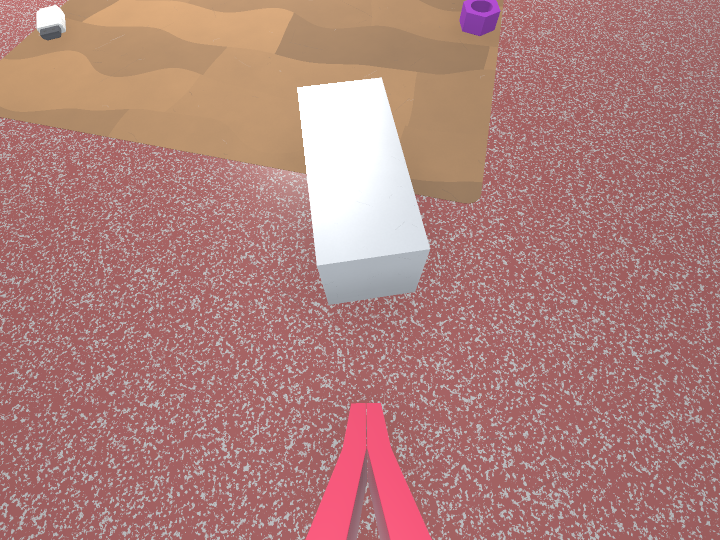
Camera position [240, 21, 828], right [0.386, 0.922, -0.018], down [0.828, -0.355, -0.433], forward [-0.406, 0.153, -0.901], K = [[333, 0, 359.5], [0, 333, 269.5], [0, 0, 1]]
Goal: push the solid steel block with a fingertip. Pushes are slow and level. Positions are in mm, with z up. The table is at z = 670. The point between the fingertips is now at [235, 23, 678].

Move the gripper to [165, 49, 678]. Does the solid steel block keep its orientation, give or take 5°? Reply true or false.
true

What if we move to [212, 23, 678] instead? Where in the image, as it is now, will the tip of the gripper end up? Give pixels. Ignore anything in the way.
[345, 363]
